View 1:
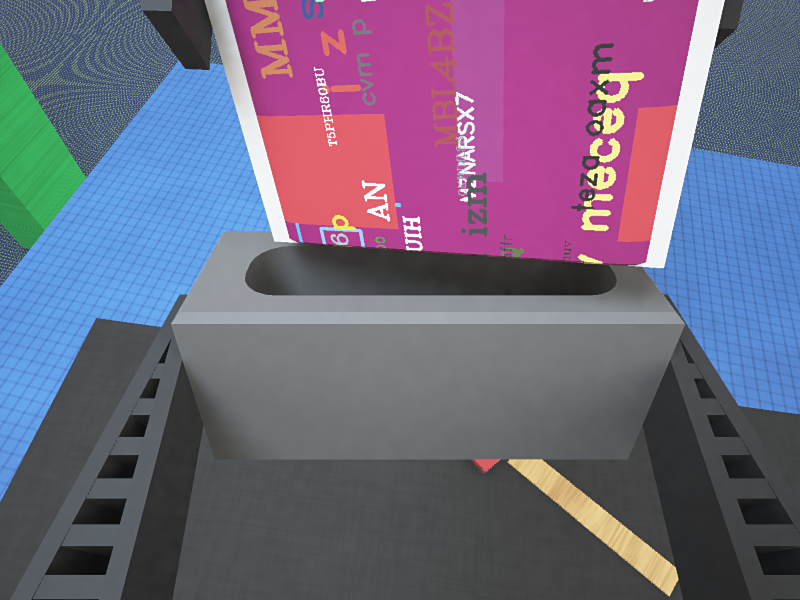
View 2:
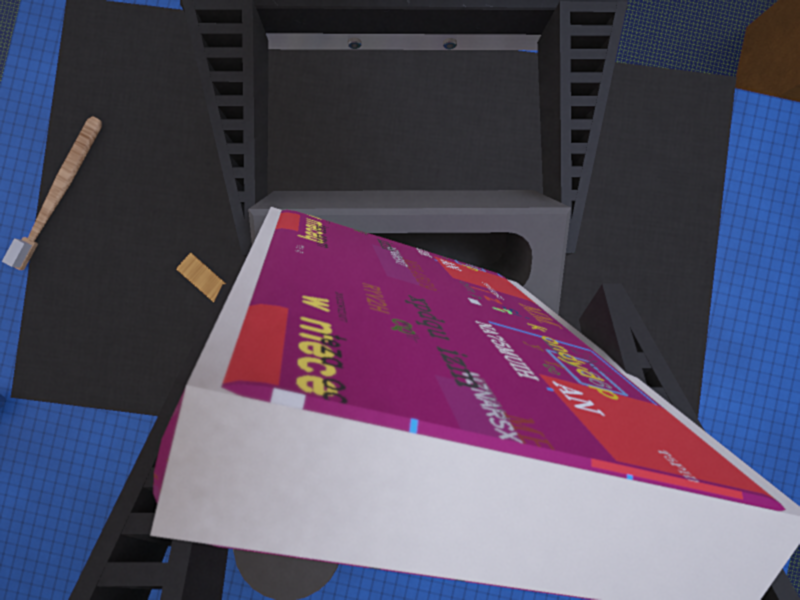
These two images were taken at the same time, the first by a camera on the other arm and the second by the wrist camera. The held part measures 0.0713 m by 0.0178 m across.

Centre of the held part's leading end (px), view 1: (457, 231)
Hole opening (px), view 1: (429, 268)
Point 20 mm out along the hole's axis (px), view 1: (434, 171)
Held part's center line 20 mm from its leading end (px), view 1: (452, 124)
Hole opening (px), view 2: (406, 264)
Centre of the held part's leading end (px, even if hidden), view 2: (390, 273)
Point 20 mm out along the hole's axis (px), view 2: (411, 286)
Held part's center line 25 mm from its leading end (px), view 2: (405, 304)
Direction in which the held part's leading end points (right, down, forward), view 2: [-0.15, -0.34, 0.93]
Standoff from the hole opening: 8 mm
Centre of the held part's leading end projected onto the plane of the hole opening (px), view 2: (389, 265)
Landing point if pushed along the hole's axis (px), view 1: (454, 268)

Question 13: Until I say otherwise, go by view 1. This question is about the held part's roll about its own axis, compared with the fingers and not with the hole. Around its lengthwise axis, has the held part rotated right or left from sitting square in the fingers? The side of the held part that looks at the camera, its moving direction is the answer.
Left

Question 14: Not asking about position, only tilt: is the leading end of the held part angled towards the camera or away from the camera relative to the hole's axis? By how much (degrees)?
1° away

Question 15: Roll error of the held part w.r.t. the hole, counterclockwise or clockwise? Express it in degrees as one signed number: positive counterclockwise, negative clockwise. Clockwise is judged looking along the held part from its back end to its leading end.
-19

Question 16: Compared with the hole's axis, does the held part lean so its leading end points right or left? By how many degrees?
7° right

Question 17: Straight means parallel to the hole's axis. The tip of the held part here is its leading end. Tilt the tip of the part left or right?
Left
